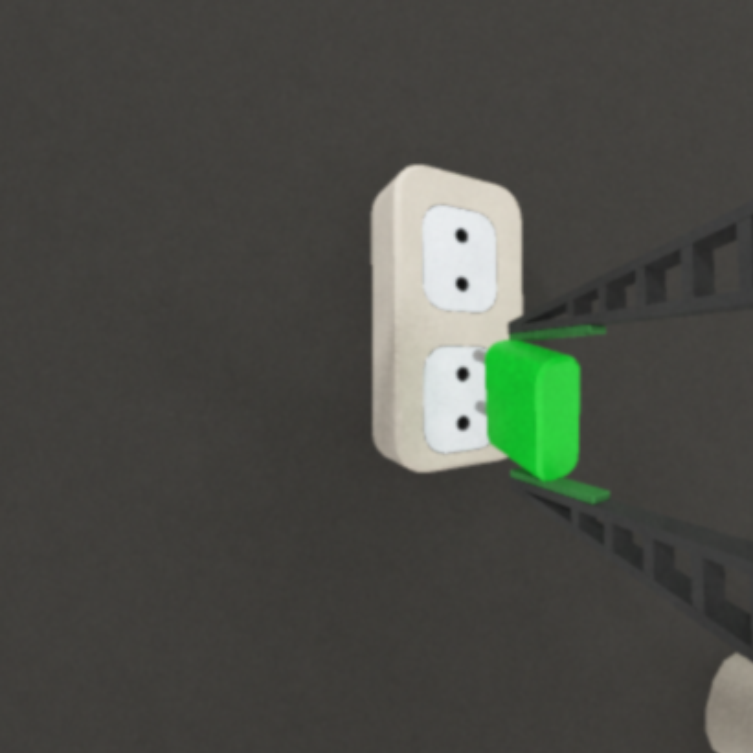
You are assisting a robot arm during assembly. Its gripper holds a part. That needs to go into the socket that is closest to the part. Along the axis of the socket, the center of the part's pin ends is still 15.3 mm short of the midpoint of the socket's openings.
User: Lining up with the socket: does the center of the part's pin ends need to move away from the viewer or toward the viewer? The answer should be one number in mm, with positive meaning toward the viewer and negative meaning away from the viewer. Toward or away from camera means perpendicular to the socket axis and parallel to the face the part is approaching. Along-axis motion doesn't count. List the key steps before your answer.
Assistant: Tip at (478, 380), socket at (463, 398)
Gap along the axis ≈ 15.3 mm
Pushed straight in, it lands at (457, 379)
Its miss has a component of 7.3 px toward the viewer
Scale that way ≈ 2.29 px/mm
Offset = 7.3 / 2.29 = 3.2 mm
=> -3.2
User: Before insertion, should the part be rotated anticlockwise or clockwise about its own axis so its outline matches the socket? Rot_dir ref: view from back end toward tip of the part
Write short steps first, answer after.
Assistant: Across its tip, its midline runs from (476, 348) to (479, 410)
Matched to the socket, that would run from (481, 348) to (474, 411)
So it's rolled about 10° anticlockwise
=> Clockwise
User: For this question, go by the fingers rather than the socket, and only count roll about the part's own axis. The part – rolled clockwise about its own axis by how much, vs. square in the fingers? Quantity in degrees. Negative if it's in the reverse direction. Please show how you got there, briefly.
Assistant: Across its tip, its midline runs from (476, 348) to (479, 410)
Square in the fingers, that would run from (481, 348) to (474, 411)
So it's rolled about 10° anticlockwise
=> -10
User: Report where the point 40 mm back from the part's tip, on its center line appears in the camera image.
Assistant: (549, 416)
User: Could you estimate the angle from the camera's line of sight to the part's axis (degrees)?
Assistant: 34°
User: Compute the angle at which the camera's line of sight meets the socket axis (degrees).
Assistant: 29°
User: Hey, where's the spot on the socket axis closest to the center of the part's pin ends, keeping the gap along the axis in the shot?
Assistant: (483, 401)
